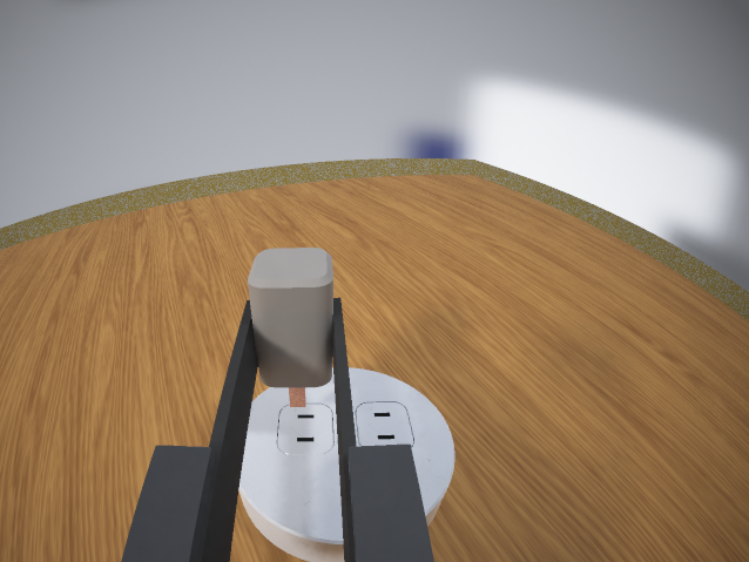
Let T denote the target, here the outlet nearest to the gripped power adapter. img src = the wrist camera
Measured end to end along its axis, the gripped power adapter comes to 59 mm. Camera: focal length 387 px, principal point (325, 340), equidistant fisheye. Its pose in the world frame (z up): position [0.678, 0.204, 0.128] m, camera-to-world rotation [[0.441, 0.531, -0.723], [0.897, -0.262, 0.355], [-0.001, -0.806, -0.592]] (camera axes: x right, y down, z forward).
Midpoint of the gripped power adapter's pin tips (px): (298, 395)
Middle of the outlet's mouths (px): (305, 427)
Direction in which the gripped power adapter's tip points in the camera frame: [0.00, 0.81, 0.59]
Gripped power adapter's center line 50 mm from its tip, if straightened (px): (292, 287)
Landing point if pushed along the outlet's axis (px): (299, 413)

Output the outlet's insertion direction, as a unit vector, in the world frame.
[0.00, 0.00, -1.00]

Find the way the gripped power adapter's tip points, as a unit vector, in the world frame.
[0.00, 0.00, -1.00]

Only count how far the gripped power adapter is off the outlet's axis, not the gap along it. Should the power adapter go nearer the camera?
Yes

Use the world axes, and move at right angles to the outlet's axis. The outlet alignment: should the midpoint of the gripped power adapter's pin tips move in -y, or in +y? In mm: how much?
-y, 1.1 mm

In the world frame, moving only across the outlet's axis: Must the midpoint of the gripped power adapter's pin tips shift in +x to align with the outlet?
Yes

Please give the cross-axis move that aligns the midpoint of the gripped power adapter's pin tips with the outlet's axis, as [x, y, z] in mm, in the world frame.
[8.5, -1.1, 0.0]

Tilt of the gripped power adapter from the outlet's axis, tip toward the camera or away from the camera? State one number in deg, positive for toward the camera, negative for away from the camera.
0.0

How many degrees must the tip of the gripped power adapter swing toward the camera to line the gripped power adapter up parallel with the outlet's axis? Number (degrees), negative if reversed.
0.0
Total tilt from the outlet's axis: 0.1°
